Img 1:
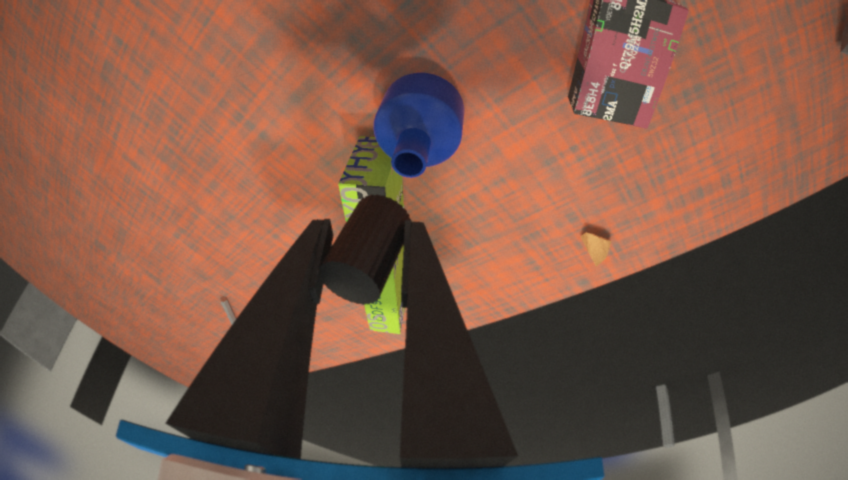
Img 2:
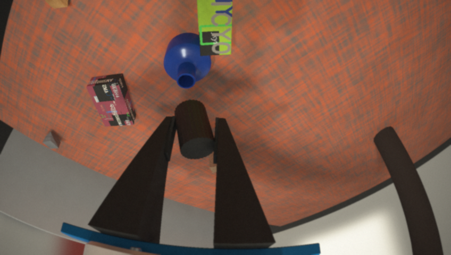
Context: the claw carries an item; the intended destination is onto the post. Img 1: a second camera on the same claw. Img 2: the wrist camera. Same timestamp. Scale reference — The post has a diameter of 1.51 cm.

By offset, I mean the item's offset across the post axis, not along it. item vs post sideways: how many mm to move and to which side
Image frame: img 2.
3.9 mm, left

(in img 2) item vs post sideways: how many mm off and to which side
3.9 mm, right
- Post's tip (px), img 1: (408, 164)
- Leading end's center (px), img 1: (383, 217)
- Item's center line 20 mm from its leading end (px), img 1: (362, 257)
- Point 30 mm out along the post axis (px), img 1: (395, 213)
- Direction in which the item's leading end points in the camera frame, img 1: [0.29, -0.70, 0.65]
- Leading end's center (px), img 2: (190, 111)
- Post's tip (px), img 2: (186, 81)
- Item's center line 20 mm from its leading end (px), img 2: (194, 134)
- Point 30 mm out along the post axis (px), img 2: (184, 107)
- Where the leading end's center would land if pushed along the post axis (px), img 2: (190, 81)
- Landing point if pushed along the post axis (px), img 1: (399, 161)
